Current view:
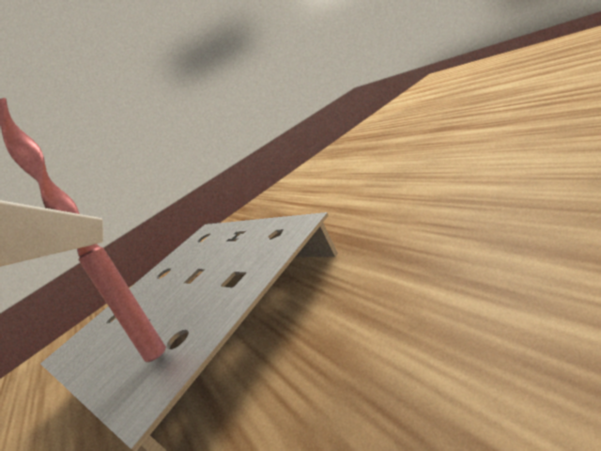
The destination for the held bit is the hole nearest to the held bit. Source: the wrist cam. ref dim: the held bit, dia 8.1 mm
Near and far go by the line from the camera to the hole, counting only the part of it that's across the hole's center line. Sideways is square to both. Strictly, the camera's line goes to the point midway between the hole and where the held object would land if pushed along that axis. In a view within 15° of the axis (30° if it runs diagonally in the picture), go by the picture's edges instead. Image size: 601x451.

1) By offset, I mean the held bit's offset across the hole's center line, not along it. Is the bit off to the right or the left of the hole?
It's off to the left.
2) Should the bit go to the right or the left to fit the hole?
It should go to the right.
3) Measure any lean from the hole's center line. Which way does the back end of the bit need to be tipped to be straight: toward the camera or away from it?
The back end needs to be tipped toward the camera.
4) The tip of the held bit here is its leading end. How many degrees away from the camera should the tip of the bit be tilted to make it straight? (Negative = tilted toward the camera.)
12°
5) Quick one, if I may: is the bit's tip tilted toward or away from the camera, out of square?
Toward
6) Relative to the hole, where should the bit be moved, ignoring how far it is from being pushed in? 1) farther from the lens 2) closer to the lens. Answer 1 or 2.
1
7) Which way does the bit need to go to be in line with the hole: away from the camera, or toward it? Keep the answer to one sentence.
It needs to go away from the camera.
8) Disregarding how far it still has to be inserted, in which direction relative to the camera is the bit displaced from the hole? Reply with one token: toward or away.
toward
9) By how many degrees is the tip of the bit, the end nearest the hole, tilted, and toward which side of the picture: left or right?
8° to the left
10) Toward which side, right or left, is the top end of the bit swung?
right
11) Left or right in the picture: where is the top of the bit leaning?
Right
